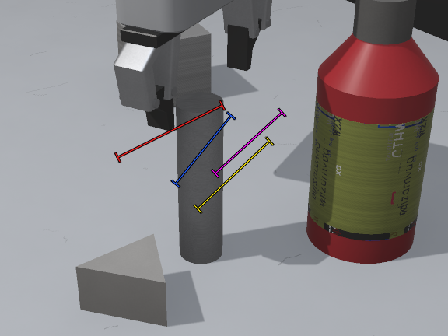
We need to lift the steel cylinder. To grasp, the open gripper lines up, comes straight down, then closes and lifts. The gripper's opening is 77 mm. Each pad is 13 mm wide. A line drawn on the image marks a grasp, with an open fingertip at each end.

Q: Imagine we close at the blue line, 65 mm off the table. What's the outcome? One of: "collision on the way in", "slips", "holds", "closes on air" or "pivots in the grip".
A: holds
